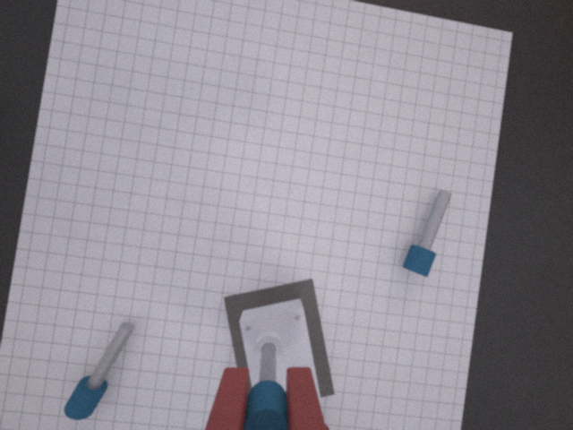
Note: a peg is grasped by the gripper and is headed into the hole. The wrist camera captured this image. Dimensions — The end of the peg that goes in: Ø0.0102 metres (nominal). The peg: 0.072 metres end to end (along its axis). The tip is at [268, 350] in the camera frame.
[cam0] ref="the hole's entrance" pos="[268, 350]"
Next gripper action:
It's lined up and straight, so guide it straight in.
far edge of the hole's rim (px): [268, 357]
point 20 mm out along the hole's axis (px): [268, 365]
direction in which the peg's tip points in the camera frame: [-0.06, 0.01, 1.00]
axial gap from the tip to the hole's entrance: 0.06 cm
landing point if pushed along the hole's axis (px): [268, 350]
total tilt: 0.0°
